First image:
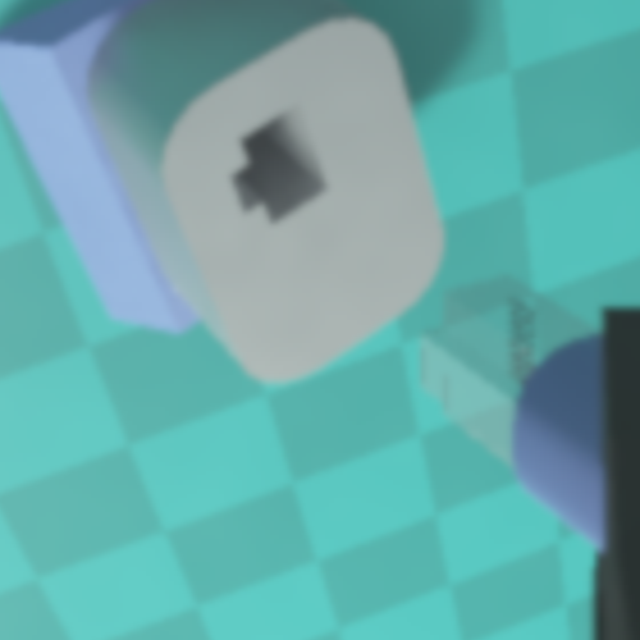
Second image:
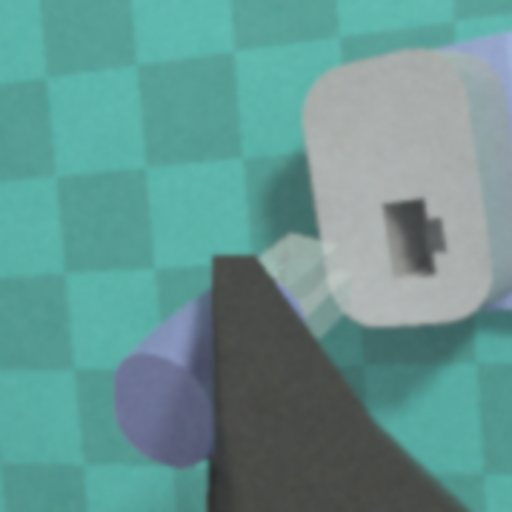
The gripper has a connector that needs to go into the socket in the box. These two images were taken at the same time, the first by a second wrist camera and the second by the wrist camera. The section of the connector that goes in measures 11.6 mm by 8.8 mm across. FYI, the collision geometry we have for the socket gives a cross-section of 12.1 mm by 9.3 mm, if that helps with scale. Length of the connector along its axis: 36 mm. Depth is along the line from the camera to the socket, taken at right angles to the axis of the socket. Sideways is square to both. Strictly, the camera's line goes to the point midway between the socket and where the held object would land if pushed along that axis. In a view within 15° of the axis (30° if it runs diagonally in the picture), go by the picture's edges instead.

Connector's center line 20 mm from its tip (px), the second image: [237, 344]
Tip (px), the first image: [475, 343]
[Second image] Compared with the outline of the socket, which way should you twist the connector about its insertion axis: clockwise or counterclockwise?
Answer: Twist it counterclockwise.
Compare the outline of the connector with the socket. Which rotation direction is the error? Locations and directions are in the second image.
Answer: Clockwise
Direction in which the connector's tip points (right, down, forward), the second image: [0.54, -0.36, 0.76]
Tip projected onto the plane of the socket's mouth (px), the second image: [414, 248]
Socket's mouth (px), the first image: [285, 165]
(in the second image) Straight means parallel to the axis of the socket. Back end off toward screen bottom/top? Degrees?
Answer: Toward screen bottom, 14°
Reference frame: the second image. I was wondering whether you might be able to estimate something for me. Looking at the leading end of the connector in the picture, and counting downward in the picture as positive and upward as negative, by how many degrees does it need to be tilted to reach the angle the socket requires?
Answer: +14°
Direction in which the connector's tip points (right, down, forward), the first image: [-0.55, -0.36, 0.76]
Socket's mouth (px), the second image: [408, 239]
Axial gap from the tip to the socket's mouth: 34 mm
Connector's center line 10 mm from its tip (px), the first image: [541, 390]
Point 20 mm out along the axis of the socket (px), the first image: [396, 268]
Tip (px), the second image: [312, 279]
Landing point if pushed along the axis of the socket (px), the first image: [275, 157]
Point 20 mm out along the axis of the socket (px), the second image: [352, 255]
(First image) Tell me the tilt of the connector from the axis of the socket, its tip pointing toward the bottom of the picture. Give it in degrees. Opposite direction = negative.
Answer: 5
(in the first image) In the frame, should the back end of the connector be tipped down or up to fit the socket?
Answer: down
